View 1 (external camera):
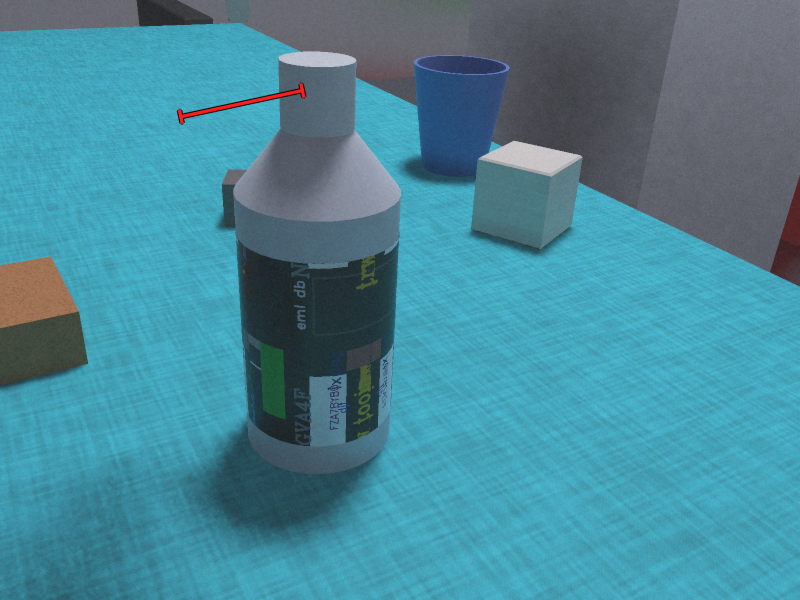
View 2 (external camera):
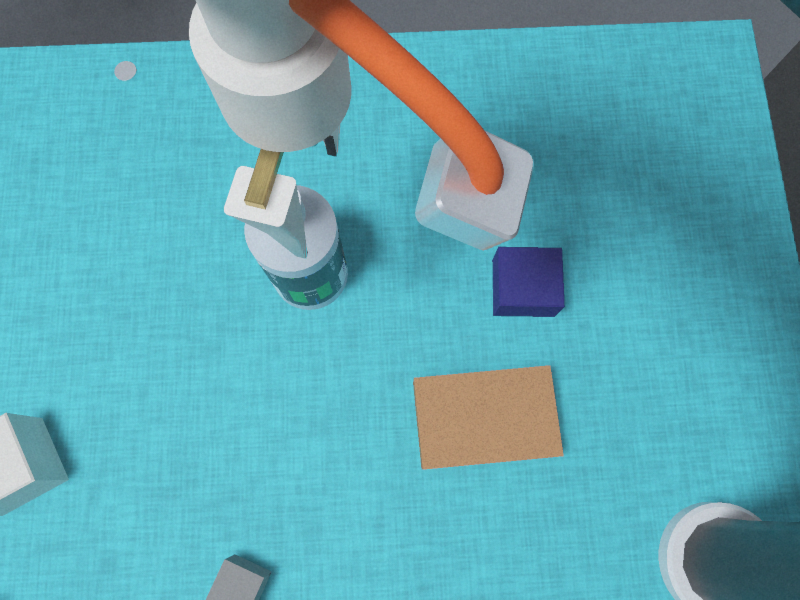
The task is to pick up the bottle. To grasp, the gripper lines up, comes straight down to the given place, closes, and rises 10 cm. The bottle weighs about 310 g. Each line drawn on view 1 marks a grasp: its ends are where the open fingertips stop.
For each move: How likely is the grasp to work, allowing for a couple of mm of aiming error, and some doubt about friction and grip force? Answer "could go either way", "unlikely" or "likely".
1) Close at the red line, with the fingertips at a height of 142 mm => unlikely
